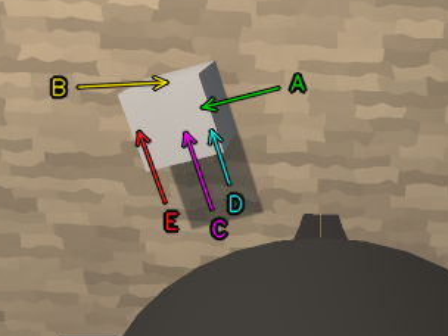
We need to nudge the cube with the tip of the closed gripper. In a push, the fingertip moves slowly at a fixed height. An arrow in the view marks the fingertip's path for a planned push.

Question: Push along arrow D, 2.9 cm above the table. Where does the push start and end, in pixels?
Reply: From (229, 184) to (211, 130)

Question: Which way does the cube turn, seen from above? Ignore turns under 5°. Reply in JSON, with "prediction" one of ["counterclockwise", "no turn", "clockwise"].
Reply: {"prediction": "counterclockwise"}
